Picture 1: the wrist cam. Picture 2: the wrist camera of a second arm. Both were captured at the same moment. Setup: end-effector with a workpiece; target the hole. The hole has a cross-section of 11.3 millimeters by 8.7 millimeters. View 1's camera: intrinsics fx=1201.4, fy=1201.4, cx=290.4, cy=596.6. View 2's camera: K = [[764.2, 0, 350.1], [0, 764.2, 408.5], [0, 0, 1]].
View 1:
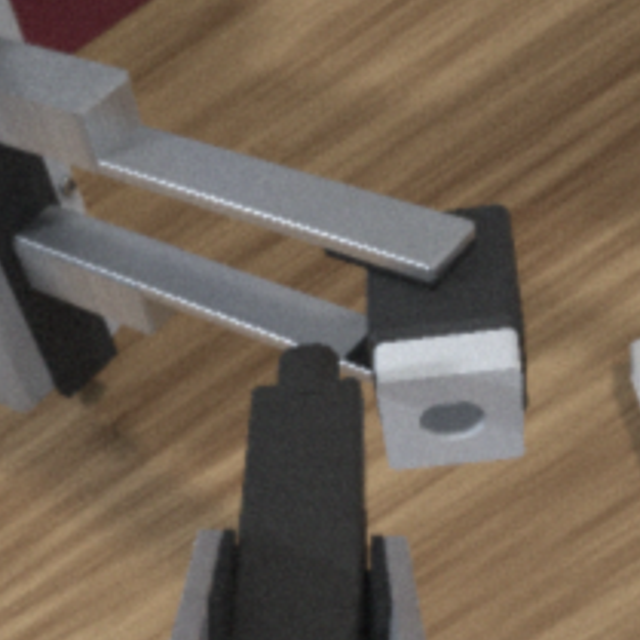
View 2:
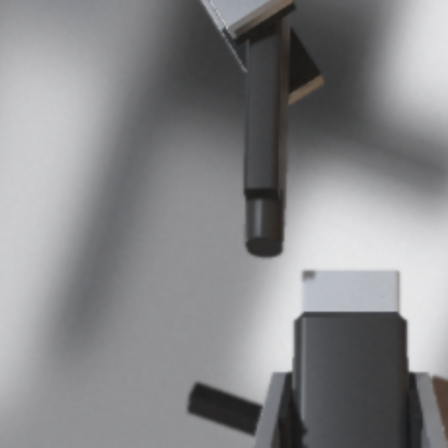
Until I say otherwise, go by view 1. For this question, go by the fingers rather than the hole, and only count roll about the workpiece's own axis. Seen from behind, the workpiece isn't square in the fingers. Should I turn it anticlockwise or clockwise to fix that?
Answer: clockwise
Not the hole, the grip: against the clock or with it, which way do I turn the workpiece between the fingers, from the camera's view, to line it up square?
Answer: with
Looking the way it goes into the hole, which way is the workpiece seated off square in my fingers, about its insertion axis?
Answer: Counterclockwise
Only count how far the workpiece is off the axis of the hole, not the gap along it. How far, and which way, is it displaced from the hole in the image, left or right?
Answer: 23.4 mm left
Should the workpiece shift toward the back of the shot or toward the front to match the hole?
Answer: Toward the back
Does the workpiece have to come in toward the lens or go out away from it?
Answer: out
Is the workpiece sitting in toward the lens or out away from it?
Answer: in
